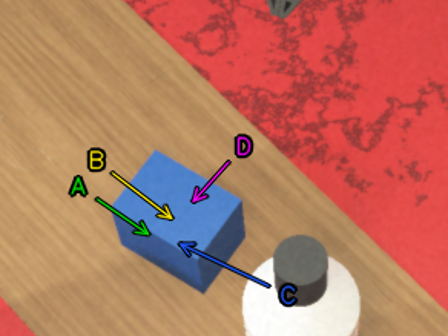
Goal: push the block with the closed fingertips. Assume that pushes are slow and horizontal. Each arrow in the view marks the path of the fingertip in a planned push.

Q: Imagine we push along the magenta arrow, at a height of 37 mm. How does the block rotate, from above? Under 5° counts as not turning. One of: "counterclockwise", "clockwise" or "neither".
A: neither
